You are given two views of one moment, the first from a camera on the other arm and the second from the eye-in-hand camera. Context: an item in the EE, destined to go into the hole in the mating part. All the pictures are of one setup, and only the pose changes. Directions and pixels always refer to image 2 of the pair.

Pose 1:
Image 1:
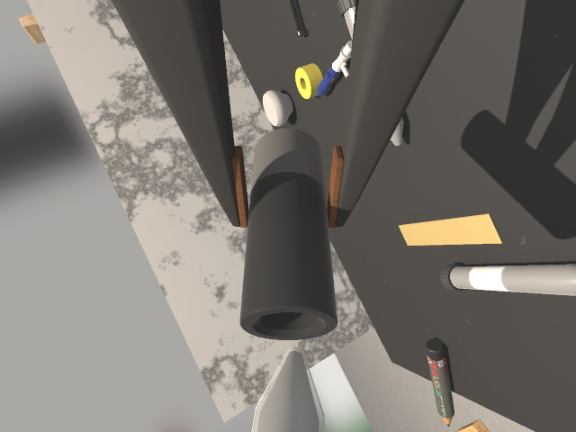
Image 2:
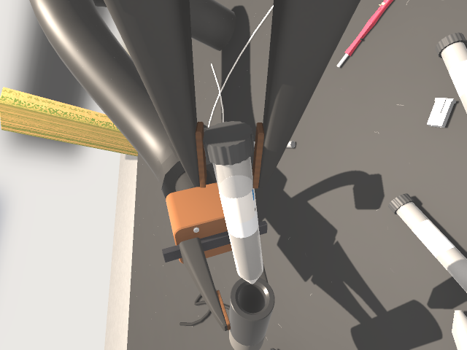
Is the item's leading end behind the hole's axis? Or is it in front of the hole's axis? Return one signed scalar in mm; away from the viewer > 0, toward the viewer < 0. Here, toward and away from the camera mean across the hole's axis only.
+5.8

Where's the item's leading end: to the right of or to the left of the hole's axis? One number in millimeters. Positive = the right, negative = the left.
-1.4

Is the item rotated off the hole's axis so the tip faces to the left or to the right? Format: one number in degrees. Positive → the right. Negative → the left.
+10

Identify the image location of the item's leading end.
[252, 281]

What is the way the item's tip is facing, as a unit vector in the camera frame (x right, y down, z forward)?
[0.14, 0.78, 0.61]

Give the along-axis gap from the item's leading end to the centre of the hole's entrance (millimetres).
7.9

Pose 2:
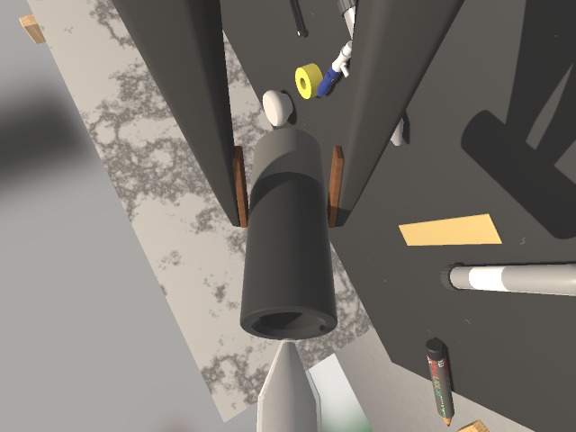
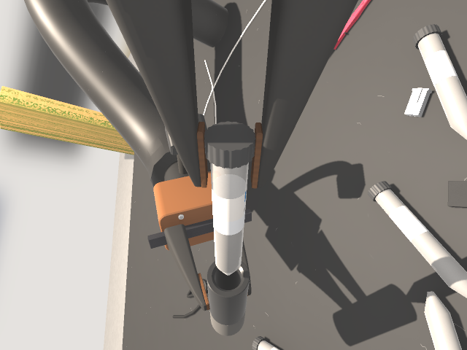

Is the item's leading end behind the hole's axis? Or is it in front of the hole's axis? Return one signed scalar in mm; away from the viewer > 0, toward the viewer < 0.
0.0

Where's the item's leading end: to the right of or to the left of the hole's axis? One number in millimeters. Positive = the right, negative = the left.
0.0

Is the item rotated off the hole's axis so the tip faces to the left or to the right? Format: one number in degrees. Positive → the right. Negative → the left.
0

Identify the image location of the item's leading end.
[228, 272]

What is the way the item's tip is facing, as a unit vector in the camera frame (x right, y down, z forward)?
[-0.02, 0.74, 0.67]

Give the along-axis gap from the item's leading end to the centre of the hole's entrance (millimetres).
3.9

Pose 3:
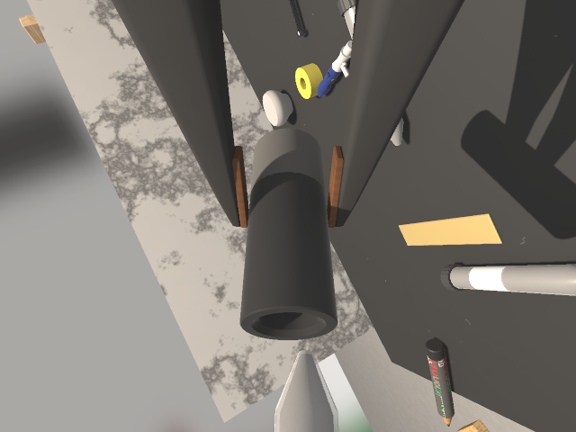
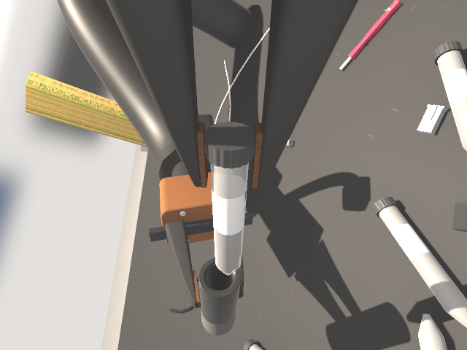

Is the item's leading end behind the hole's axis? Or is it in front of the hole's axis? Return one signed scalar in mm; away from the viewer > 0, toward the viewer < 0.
-0.7

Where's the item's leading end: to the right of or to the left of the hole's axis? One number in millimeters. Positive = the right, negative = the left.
+4.9

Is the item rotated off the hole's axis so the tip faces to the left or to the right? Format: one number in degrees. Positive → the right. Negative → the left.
+2

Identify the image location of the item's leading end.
[228, 272]

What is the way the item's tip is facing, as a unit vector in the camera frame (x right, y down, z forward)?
[-0.02, 0.74, 0.67]

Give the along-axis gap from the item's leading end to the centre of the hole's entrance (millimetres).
6.3
